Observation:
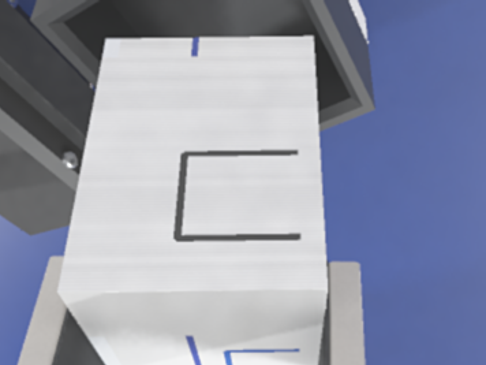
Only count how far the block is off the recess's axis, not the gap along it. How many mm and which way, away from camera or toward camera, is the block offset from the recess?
3 mm away from the camera.
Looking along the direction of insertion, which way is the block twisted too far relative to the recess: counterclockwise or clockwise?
clockwise
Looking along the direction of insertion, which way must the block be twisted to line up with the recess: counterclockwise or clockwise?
counterclockwise
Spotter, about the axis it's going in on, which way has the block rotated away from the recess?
Clockwise
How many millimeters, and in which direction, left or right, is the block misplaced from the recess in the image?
2 mm, right
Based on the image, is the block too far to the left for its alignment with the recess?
No
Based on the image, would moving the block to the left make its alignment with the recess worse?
No
